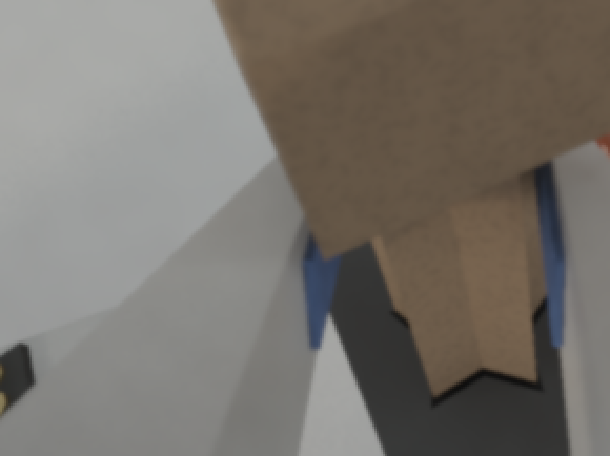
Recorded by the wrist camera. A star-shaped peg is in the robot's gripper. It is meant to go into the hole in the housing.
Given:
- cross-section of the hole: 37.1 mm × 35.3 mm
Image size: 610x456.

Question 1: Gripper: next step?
It's lined up and straight, so guide it straight in.

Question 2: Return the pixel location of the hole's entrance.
(478, 326)

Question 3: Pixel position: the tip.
(476, 321)

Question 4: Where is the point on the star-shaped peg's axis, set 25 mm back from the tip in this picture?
(466, 268)

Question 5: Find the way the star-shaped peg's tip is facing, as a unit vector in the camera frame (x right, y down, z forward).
[0.07, 0.62, 0.78]

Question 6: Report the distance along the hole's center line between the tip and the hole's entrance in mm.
2.1 mm

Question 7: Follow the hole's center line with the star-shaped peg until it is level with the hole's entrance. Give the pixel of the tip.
(477, 325)
